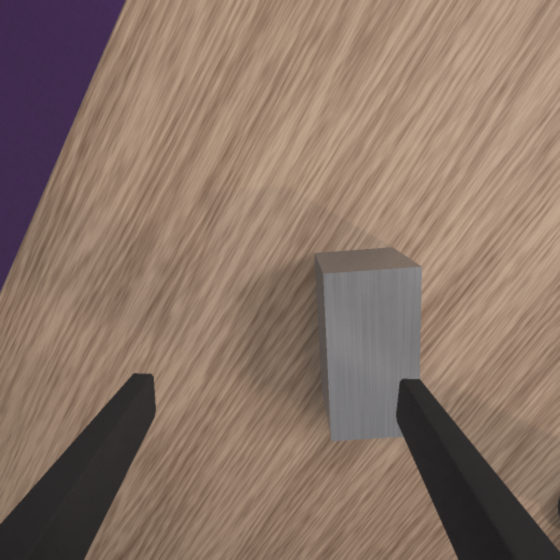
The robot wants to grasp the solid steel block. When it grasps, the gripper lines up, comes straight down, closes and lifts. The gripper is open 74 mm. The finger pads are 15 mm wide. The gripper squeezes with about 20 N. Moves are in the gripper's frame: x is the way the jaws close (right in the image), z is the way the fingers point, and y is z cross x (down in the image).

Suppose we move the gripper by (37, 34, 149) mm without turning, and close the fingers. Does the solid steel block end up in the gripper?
No.

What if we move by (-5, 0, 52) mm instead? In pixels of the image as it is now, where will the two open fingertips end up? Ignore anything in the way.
(180, 328) and (351, 331)

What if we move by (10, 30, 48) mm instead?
(215, 395) and (382, 398)

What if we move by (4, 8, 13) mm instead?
(180, 393) and (397, 397)

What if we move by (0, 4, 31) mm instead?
(180, 358) and (373, 361)

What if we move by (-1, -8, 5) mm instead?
(156, 363) and (393, 368)

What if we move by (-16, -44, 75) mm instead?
(164, 219) and (325, 222)
